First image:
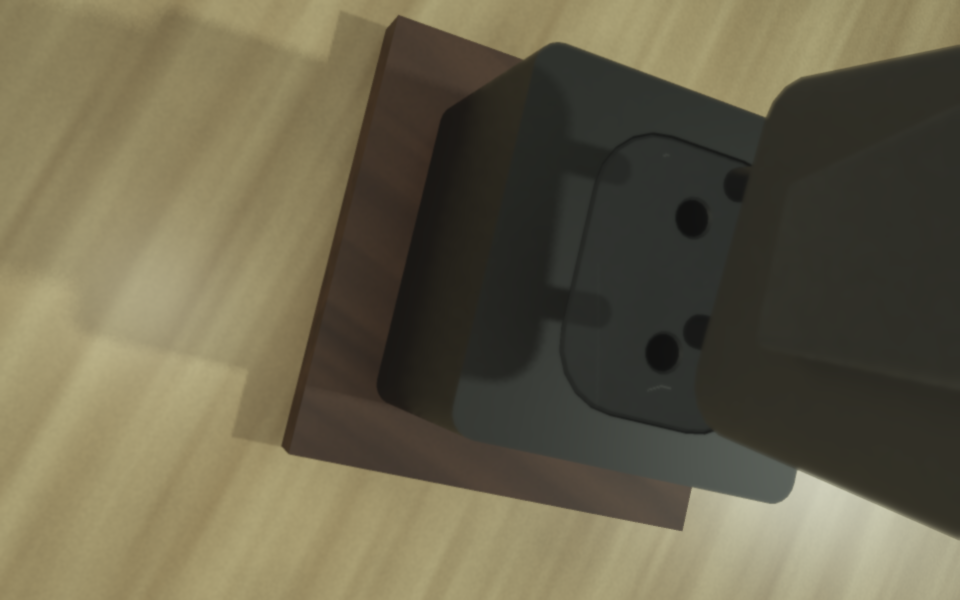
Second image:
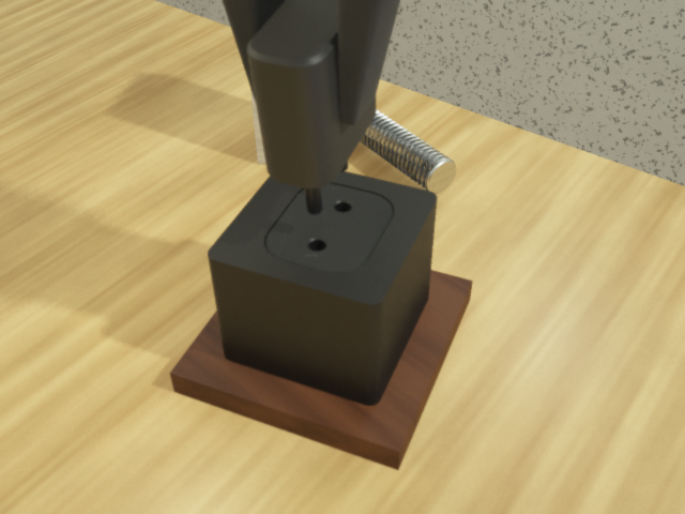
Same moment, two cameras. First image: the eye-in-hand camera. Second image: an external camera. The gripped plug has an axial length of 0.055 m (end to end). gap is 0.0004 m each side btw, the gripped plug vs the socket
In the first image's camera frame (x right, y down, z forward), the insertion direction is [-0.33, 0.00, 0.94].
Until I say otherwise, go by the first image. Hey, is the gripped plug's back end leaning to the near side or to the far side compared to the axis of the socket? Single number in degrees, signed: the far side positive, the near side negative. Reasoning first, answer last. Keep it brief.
If it were straight, the gripped plug would be seen about 33° from end-on
It's seen about 31° from end-on
Its back end leans 33 - 31 = 2° to the near side, so its tip points to the far side
=> -2
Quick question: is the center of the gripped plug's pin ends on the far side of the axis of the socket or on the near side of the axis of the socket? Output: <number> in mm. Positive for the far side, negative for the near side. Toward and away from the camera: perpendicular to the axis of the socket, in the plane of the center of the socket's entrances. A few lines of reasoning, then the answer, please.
The first image: tip at (716, 258), socket at (679, 285)
The second image: tip at (328, 188), socket at (330, 224)
Let g be the gap along the axis, d the offset away from the first image's camera, and s the offset downward in the first image
s ≈ -3.3 mm
In the first image it looks 4.7 mm out along the axis: 0.51 g + 0.86 d + 0.02 s = 4.7
In the second image it looks 10.3 mm out along the axis: 0.77 g - 0.08 d - 0.63 s = 10.3
Solving: g = 10.6 mm, d = -0.7 mm
=> -0.7
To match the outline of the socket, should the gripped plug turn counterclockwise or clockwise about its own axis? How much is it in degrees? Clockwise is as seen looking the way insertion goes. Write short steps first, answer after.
Across its tip, its midline runs from (691, 346) to (740, 169)
Matched to the socket, that would run from (691, 346) to (740, 169)
So it's rolled about 0°
=> 0°
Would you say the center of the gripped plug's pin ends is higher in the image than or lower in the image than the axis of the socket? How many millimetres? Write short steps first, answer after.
Tip at (716, 258), socket at (679, 285)
Gap along the axis ≈ 10.5 mm
Pushed straight in, it lands at (672, 261)
Its miss has a component of 24.0 px toward the top of the picture
Scale that way ≈ 7.33 px/mm
Offset = 24.0 / 7.33 = 3.3 mm
=> higher, 3.3 mm
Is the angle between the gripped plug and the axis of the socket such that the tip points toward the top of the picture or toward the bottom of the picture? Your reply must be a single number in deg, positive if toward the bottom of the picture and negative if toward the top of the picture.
-5
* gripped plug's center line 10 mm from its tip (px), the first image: (762, 262)
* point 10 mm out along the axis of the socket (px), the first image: (720, 283)
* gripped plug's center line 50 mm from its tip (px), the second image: (313, 34)
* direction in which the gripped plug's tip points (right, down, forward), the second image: [0.06, 0.69, 0.73]
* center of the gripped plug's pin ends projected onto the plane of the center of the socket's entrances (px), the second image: (329, 217)
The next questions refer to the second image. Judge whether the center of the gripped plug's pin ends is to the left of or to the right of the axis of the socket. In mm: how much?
left, 0.4 mm
